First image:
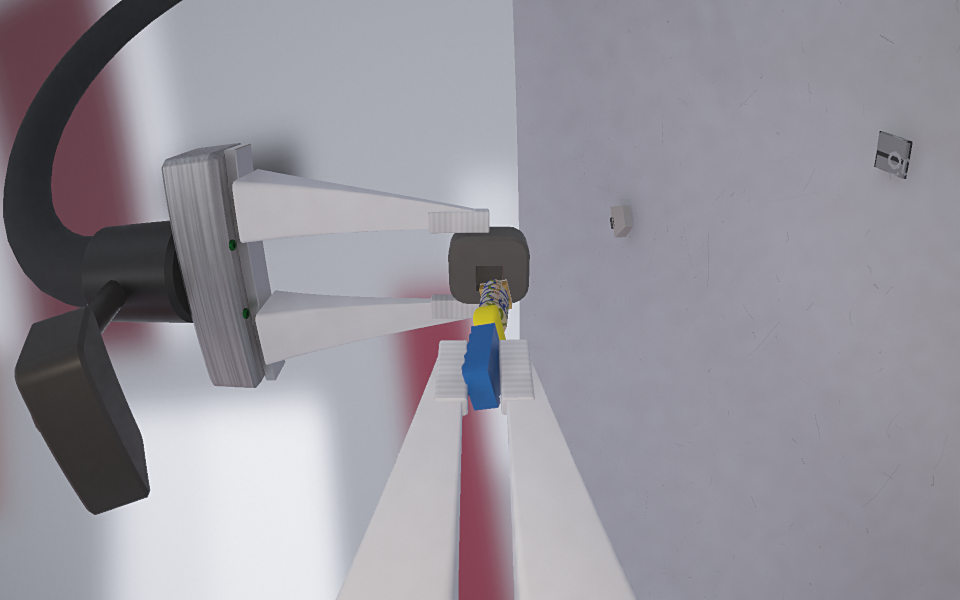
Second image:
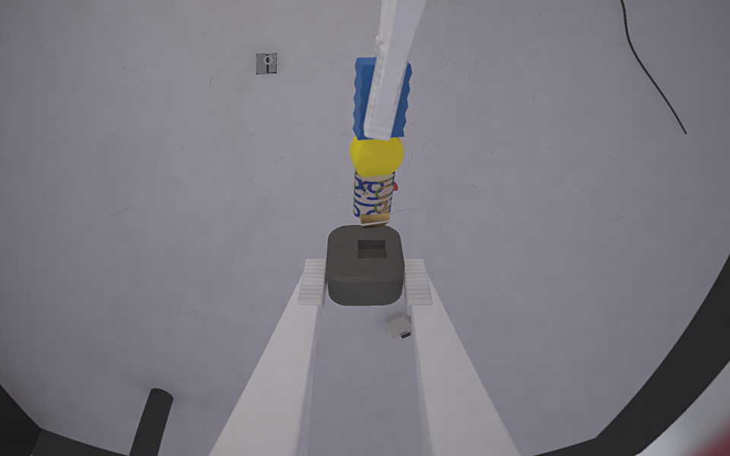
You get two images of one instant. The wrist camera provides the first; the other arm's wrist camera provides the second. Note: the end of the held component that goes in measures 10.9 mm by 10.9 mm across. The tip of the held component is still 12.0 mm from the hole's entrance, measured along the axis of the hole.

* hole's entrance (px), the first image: (489, 278)
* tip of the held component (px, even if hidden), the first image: (497, 289)
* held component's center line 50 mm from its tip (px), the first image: (485, 360)
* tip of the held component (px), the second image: (371, 221)
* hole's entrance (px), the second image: (371, 248)
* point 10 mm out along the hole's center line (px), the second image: (372, 229)
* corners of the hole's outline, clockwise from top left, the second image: (357, 239), (384, 239), (386, 257), (358, 257)
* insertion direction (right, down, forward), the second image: [0.00, 0.79, 0.62]
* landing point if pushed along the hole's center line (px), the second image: (370, 243)
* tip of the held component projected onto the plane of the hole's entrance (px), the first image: (496, 278)
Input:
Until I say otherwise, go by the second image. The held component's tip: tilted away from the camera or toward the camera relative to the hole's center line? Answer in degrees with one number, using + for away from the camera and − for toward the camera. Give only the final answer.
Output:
5.9
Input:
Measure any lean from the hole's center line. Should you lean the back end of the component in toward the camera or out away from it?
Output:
away
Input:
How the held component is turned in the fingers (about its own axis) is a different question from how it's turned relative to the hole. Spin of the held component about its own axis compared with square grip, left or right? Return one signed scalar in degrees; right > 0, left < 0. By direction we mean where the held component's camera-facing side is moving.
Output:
13.1
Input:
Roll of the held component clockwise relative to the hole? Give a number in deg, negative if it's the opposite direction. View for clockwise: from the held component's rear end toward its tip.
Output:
-12.9
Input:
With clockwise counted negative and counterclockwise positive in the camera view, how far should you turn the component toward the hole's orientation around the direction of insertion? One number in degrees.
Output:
-12.9°
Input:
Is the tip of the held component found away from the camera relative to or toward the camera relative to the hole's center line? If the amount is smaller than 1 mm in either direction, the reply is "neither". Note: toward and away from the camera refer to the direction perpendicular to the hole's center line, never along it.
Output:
away
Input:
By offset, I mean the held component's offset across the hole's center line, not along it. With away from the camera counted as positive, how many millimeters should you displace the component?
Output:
-2.9 mm
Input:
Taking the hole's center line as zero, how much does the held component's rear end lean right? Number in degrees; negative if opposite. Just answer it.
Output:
2.8
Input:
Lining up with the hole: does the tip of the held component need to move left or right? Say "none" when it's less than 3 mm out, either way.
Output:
none
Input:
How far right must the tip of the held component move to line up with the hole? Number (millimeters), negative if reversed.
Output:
0.5
